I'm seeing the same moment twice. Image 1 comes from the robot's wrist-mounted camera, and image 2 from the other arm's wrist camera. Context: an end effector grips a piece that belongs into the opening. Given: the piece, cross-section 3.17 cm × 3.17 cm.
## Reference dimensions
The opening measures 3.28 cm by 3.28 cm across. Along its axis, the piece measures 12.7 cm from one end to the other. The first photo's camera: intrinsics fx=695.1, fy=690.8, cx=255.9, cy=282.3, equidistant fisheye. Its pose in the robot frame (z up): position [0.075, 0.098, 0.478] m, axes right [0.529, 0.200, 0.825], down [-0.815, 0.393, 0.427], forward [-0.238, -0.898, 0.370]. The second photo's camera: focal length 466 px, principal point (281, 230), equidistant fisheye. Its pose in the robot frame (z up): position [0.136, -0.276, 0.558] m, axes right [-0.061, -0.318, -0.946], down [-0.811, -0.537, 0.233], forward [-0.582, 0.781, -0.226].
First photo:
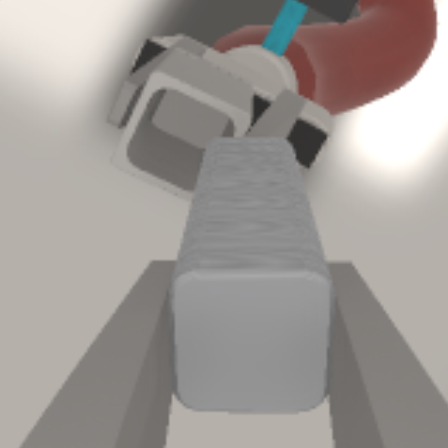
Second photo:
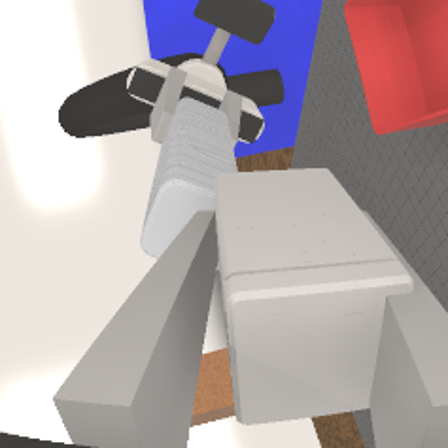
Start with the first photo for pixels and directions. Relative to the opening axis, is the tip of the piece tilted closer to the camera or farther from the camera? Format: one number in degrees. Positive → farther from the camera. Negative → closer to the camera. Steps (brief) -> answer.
If it were straight, the piece would be seen about 18° from end-on
It's seen about 15° from end-on
Its tail end leans 18 - 15 = 3° closer to the camera, so its tip points farther from the camera
Final answer: 3
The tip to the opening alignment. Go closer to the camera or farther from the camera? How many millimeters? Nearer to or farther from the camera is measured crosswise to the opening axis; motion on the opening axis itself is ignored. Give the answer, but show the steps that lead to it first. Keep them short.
The first photo: tip at (249, 178), opening at (180, 140)
The second photo: tip at (191, 231), opening at (273, 224)
Let g be the gap along the axis, d the offset away from the first photo's camera, and s the offset to the right in the first photo
s ≈ 27.3 mm
In the first photo it looks 3.0 mm out along the axis: 0.27 g + 0.94 d - 0.19 s = 3.0
In the second photo it looks 7.2 mm out along the axis: 0.45 g - 0.76 d + 0.47 s = 7.2
Solving: g = 1.5 mm, d = 8.3 mm
Final answer: 8.3 mm closer
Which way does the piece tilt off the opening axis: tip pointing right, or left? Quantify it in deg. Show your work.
Tip at (249, 178)
50 mm back along its center line: (249, 222)
If it were straight, that would be at (247, 229)
The difference has a component of 0.8 px right
At about 3.39 px/mm, that's 0.8 / 3.39 = 0.2 mm
Its tail end leans asin(0.2 / 50) = 0° that way
Final answer: 0°
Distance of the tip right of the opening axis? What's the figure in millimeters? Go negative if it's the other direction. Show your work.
Tip at (249, 178), opening at (180, 140)
Gap along the axis ≈ 1.6 mm
Pushed straight in, it lands at (249, 177)
Its miss has a component of 75.6 px right
Scale that way ≈ 2.77 px/mm
Offset = 75.6 / 2.77 = 27.3 mm
Final answer: 27.3
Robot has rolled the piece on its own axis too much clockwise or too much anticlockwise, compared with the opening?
anticlockwise
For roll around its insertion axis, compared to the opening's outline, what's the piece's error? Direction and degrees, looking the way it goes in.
Counterclockwise 27°
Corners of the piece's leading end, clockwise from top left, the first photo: (208, 139), (290, 139), (288, 217), (209, 216)
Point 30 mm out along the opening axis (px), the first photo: (170, 164)
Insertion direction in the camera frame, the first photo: [0.00, -0.44, 0.90]
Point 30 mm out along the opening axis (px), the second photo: (262, 192)
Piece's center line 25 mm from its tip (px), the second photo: (192, 200)
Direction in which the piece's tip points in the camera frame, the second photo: [0.16, 0.48, -0.86]
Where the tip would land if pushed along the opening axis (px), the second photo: (191, 233)
